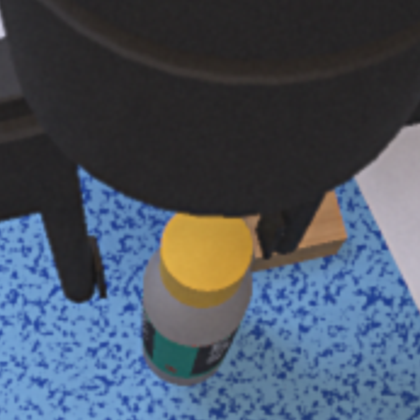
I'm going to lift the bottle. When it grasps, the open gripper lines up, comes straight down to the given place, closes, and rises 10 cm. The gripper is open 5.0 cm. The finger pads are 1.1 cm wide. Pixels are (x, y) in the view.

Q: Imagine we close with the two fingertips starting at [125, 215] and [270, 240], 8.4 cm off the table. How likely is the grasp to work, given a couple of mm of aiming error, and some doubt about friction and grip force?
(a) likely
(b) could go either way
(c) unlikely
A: c
